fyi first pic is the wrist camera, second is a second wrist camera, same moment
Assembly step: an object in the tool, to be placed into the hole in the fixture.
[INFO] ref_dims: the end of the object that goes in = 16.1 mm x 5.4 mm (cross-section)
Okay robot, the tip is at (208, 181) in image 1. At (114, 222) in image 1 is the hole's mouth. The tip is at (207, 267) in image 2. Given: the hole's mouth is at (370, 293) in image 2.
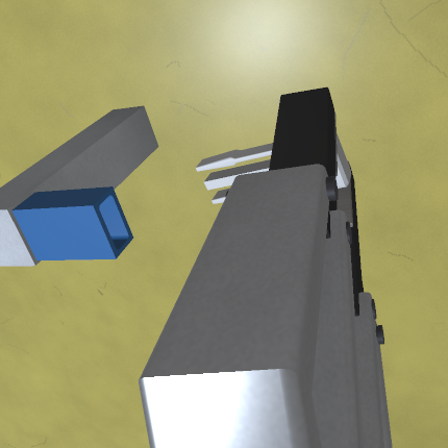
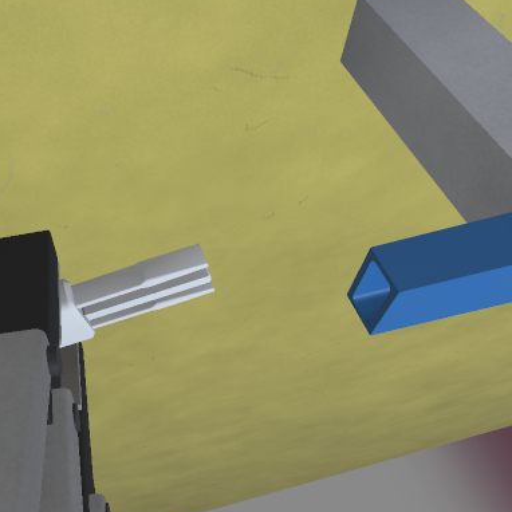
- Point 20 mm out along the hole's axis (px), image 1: (168, 220)
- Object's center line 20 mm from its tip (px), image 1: (260, 170)
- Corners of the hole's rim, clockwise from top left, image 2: (372, 258), (391, 288), (367, 325), (351, 297)
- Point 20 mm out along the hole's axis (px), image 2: (269, 318)
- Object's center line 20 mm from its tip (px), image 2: (122, 295)
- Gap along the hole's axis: 27.1 mm
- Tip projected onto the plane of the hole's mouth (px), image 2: (329, 236)
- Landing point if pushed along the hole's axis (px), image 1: (139, 186)

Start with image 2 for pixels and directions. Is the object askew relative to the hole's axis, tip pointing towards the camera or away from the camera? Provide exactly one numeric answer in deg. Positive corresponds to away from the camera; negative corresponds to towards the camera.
-7

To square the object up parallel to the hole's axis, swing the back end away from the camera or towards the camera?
Towards

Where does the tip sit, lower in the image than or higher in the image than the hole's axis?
Higher

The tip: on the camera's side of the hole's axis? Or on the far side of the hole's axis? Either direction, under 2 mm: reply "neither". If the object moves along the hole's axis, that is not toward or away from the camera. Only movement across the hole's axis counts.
Far side

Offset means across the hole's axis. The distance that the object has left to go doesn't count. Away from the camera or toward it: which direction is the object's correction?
Toward the camera.

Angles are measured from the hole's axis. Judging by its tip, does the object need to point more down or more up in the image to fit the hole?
down

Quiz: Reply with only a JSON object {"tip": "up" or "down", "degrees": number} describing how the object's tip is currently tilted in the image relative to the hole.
{"tip": "up", "degrees": 3}

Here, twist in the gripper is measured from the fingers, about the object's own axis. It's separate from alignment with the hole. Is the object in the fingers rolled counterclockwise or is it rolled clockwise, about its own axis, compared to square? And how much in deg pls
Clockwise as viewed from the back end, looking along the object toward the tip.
18 degrees clockwise

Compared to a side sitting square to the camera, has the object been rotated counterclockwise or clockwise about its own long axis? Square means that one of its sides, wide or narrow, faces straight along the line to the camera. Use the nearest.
Counterclockwise

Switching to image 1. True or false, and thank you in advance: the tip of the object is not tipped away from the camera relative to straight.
False

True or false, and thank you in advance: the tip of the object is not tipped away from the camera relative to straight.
False

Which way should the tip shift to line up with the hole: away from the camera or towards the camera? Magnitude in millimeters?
11.3 mm towards

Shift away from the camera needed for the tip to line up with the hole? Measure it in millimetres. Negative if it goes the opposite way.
-11.3
